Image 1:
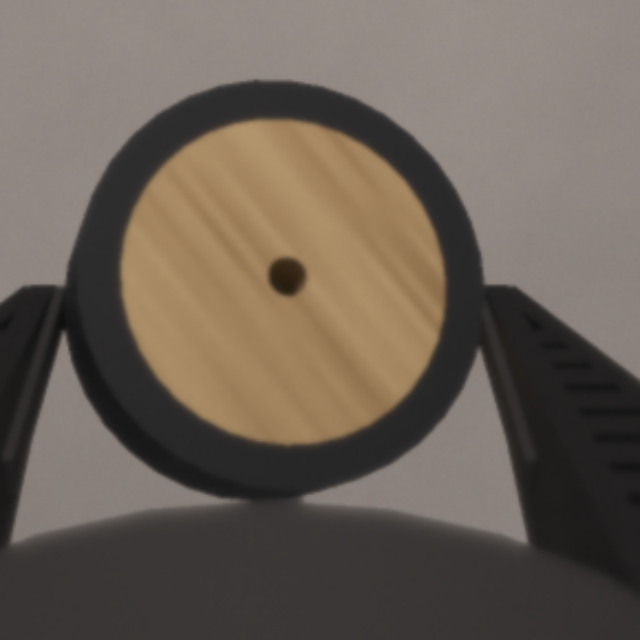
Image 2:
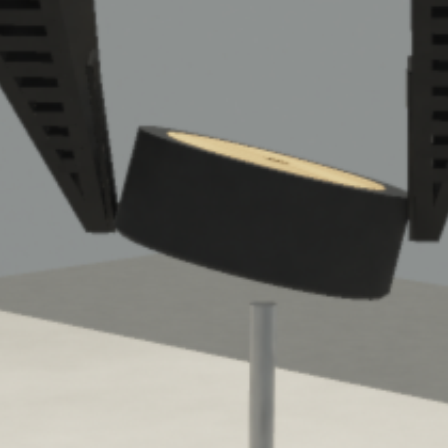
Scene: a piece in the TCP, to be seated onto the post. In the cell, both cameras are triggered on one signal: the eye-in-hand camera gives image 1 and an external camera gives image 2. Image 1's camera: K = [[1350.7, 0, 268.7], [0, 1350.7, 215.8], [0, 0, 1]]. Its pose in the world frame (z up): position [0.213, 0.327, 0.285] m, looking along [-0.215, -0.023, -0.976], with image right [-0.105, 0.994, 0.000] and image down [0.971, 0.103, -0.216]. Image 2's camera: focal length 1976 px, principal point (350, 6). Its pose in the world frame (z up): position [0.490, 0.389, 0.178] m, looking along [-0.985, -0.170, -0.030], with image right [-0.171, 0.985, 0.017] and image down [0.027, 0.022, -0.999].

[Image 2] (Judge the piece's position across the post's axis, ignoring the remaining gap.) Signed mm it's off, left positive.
2 mm

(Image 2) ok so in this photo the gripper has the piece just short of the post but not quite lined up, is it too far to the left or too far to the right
too far to the left

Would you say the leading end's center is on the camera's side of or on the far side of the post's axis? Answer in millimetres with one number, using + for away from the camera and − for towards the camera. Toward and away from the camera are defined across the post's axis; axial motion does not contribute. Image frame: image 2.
2

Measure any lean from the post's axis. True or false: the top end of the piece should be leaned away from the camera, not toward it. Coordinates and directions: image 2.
False

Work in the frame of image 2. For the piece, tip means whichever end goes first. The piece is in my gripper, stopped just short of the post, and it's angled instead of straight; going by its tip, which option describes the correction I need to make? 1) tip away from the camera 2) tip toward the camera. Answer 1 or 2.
1

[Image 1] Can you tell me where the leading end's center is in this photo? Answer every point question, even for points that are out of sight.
(254, 308)

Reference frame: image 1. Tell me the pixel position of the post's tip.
(273, 328)

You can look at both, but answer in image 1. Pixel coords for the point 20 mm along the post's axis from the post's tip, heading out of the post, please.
(273, 302)

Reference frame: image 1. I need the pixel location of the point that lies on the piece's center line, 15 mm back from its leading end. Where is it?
(284, 279)

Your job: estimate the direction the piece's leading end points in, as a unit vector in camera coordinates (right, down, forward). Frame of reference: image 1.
[-0.23, 0.27, 0.94]

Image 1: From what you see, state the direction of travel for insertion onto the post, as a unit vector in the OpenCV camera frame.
[0.00, 0.22, 0.98]

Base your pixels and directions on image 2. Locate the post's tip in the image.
(263, 303)

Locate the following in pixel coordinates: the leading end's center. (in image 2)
(250, 262)

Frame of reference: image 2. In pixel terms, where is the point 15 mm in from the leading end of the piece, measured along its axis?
(274, 169)

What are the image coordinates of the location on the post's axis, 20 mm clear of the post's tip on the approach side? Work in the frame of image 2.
(265, 175)

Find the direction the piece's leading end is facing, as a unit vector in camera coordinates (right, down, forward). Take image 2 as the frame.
[-0.25, 0.97, -0.02]

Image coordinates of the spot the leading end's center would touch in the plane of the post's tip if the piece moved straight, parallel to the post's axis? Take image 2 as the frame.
(250, 301)

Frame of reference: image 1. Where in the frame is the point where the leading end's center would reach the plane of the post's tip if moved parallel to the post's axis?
(254, 316)

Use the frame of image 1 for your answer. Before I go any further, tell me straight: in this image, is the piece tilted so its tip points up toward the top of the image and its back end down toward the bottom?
No

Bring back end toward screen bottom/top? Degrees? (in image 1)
Toward screen bottom, 4°

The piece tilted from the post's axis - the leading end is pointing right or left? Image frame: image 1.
left

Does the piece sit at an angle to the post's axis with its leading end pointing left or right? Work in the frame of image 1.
left
